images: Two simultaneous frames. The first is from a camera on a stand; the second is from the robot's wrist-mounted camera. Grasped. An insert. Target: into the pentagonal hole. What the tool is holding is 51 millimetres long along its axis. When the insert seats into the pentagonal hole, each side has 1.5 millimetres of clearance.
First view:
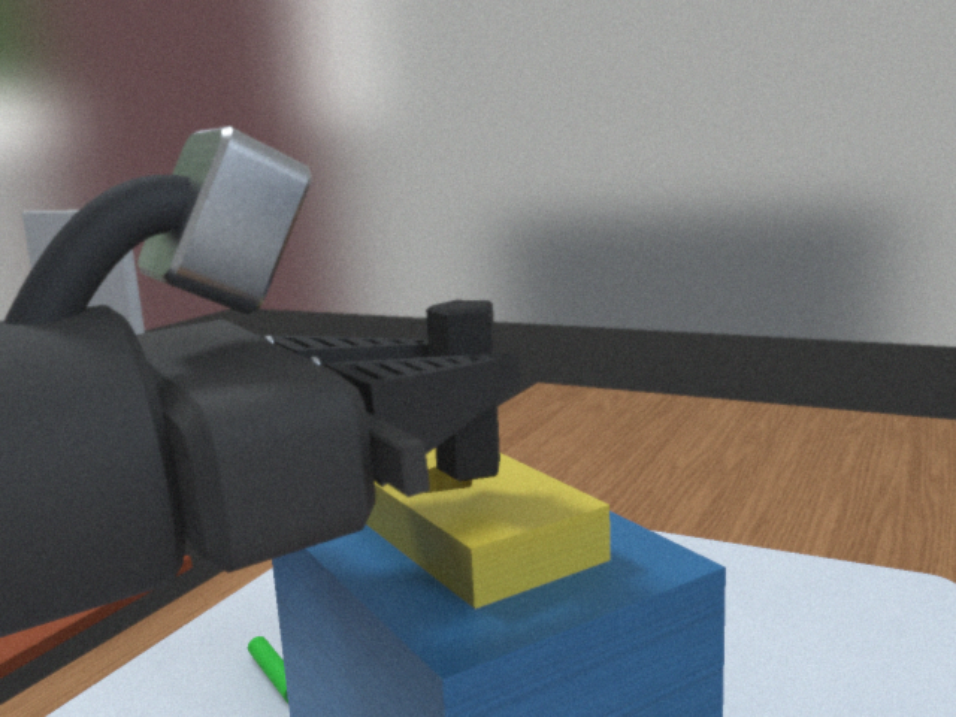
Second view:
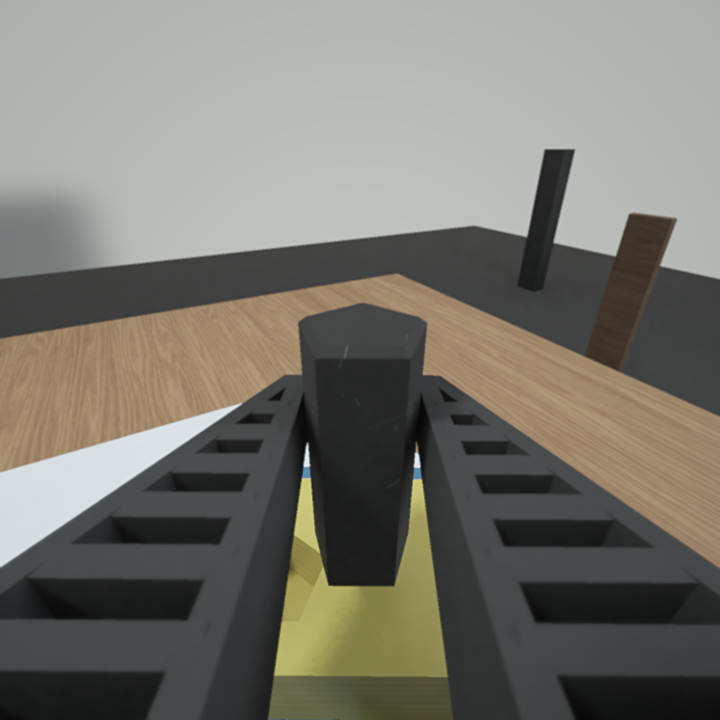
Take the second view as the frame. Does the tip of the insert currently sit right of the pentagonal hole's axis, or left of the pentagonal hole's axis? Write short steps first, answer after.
Tip at x=361, y=549, pentagonal hole at x=272, y=573
Gap along the axis ≈ 8.8 mm
Pushed straight in, it lands at x=361, y=575
Its miss has a component of 89.0 px right
Scale that way ≈ 4.59 px/mm
Offset = 89.0 / 4.59 = 19.4 mm
Answer: Right

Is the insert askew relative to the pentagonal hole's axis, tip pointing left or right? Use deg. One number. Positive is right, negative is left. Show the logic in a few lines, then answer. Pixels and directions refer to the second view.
Tip at x=361, y=549
50 mm back along its center line: x=362, y=332
If it were straight, that would be at x=362, y=332
The difference has a component of 0.0 px left
At about 6.63 px/mm, that's 0.0 / 6.63 = 0.0 mm
Its top leans asin(0.0 / 50) = 0° that way
Answer: 0

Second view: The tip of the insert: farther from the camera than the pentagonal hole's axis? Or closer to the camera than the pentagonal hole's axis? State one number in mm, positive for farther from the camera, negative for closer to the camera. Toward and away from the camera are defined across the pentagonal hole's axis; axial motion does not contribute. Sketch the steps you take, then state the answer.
The second view: tip at x=361, y=549, pentagonal hole at x=272, y=573
The first view: tip at x=471, y=470, pentagonal hole at x=442, y=479
Let g be the gap along the axis, d the offset away from the second view's camera, and s the offset to the right in the second view
s ≈ 19.4 mm
In the second view it looks -0.9 mm out along the axis: 0.57 g + 0.81 d - 0.14 s = -0.9
In the first view it looks 1.9 mm out along the axis: 0.93 g + 0.22 d - 0.28 s = 1.9
Solving: g = 8.8 mm, d = -4.0 mm
Answer: -4.0
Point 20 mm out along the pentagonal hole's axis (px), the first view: x=438, y=420
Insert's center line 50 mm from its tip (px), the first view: x=462, y=309
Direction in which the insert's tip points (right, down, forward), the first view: [0.05, 0.97, 0.24]
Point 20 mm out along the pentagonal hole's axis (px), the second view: x=261, y=510
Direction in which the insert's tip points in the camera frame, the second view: [0.00, 0.88, 0.48]
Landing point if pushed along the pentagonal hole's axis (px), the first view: x=472, y=497
